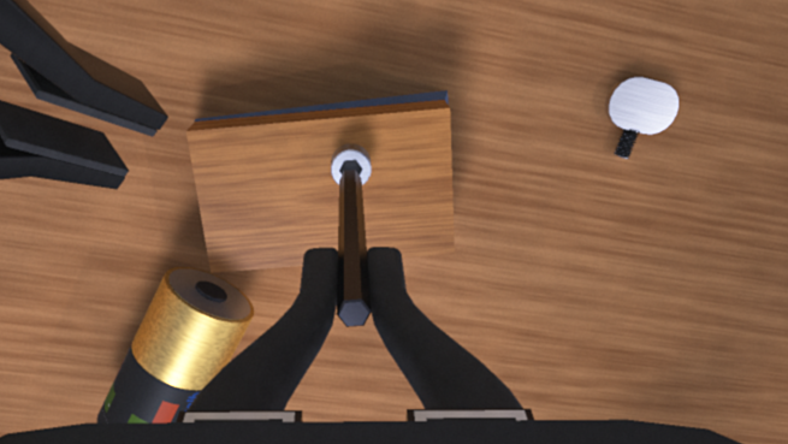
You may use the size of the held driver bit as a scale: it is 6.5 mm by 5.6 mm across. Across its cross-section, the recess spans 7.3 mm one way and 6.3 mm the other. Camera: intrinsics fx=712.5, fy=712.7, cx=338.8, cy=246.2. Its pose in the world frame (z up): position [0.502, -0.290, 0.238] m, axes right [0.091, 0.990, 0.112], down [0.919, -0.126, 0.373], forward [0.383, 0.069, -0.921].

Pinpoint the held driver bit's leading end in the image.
(350, 179)

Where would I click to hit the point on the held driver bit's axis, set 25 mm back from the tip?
(351, 208)

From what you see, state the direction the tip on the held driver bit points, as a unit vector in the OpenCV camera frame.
[0.01, -0.39, 0.92]

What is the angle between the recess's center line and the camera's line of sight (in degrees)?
17

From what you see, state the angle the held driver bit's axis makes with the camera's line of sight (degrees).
18

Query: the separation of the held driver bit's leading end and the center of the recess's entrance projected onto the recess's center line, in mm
9

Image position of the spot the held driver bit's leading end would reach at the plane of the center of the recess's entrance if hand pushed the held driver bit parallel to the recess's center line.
(350, 169)

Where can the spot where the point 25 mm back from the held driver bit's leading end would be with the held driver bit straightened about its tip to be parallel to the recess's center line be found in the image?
(350, 207)

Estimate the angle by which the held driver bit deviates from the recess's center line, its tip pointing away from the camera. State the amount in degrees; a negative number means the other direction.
0

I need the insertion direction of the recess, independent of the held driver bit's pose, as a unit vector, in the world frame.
[0.00, 0.13, -0.99]

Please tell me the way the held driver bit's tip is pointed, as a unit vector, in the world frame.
[-0.01, 0.12, -0.99]

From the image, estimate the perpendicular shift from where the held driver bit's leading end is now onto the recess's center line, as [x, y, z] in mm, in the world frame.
[0.1, 0.2, 0.0]

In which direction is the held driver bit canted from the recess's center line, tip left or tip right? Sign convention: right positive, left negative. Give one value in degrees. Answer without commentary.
0

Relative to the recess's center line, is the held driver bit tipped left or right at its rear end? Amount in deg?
0°
